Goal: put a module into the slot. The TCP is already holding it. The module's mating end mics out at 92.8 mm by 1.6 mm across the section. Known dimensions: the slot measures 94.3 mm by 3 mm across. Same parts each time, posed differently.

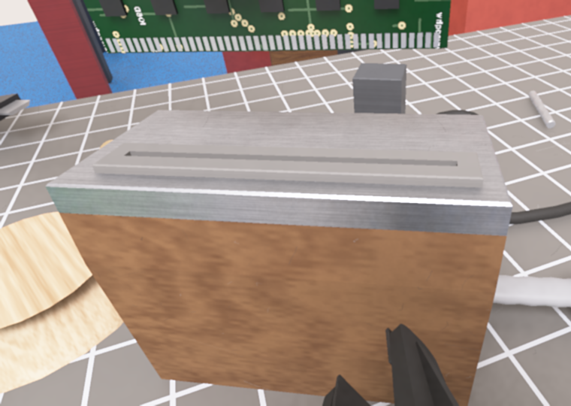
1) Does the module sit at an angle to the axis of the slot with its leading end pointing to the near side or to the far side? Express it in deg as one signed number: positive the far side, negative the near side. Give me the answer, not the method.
7
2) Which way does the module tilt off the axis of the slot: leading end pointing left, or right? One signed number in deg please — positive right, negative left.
3

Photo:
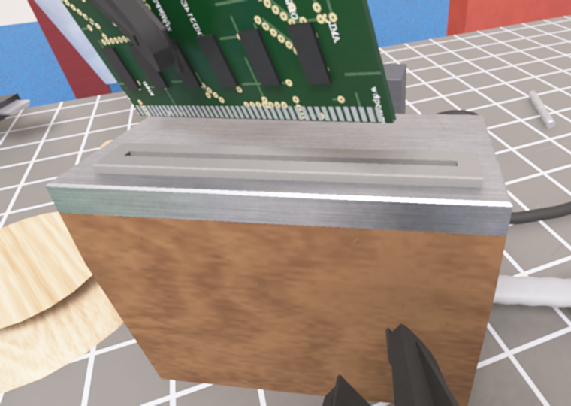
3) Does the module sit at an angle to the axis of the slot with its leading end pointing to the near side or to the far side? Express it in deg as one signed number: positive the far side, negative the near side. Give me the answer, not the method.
3
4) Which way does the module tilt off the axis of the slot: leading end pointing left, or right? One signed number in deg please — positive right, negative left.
15

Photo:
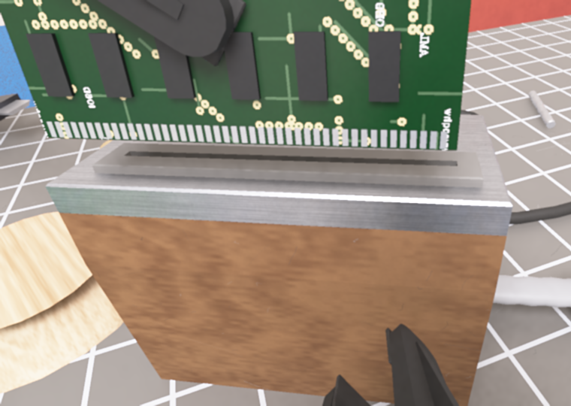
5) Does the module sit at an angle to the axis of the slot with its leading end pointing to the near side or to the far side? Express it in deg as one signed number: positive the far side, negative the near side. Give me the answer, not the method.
-5
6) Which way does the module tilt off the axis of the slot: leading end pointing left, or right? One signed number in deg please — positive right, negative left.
-2

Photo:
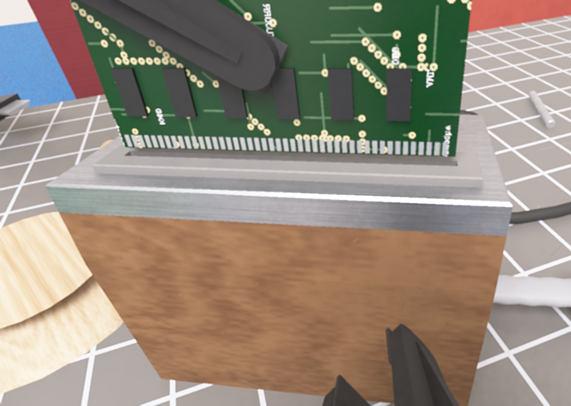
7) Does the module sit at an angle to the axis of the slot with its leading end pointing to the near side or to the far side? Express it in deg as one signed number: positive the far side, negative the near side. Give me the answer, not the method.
0
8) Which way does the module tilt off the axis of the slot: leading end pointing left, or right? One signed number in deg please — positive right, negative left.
0

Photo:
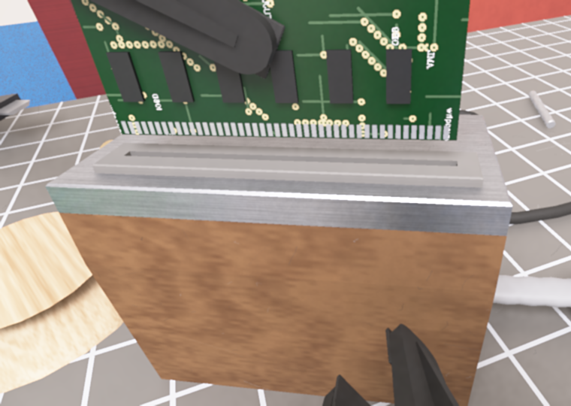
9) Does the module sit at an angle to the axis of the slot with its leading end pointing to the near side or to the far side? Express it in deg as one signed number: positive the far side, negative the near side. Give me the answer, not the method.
0
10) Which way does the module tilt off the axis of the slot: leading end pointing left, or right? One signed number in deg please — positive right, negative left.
0

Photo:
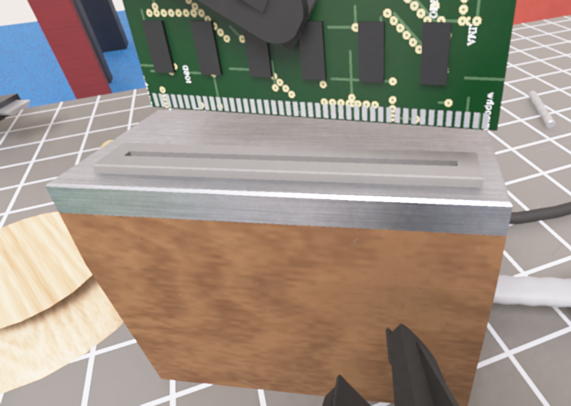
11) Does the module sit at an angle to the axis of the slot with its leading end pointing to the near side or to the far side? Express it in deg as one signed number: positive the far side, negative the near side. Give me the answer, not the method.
-3
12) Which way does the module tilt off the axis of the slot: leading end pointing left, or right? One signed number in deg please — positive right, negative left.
-1

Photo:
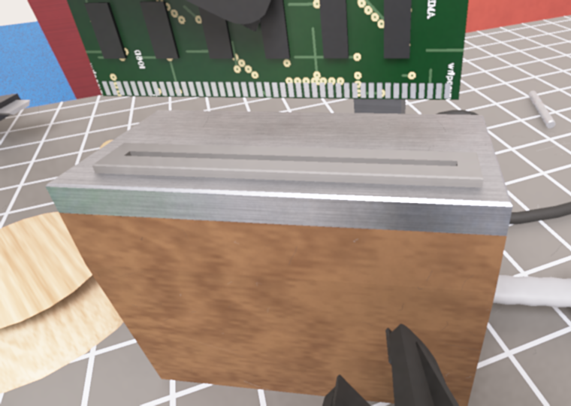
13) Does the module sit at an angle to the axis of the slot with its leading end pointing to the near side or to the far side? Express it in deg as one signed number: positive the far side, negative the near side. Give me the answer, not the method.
0
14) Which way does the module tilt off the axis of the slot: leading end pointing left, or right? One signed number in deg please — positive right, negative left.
0

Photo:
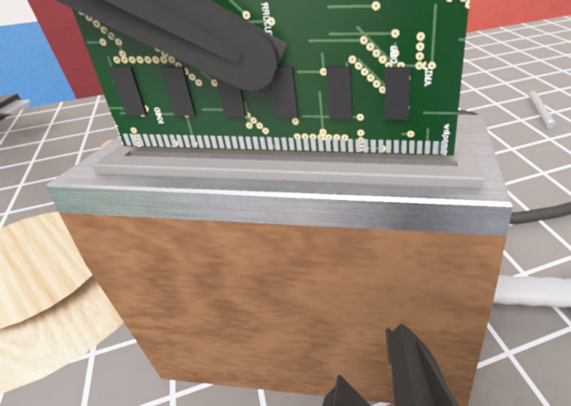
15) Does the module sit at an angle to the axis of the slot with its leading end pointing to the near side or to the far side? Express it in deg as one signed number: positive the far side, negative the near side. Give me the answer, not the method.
0
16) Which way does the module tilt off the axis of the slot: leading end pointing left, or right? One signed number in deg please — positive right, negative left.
0
